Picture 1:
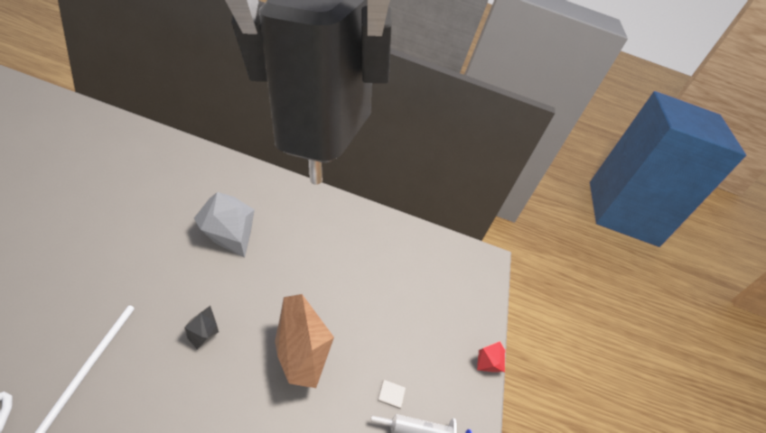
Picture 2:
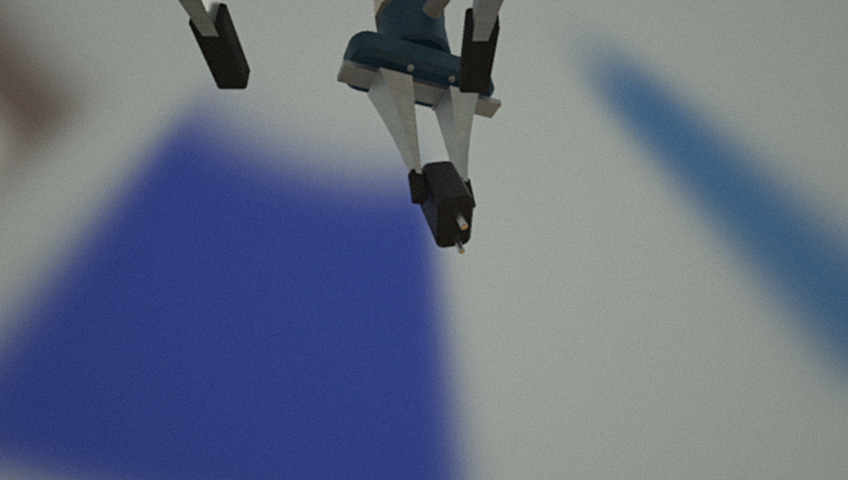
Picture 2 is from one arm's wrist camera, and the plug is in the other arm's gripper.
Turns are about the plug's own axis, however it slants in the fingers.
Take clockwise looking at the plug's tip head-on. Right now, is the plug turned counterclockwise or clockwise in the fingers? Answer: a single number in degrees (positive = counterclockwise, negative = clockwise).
19

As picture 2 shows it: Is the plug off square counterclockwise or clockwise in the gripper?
counterclockwise

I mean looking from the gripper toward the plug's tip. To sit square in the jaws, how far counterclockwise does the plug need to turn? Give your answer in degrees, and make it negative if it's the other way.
19
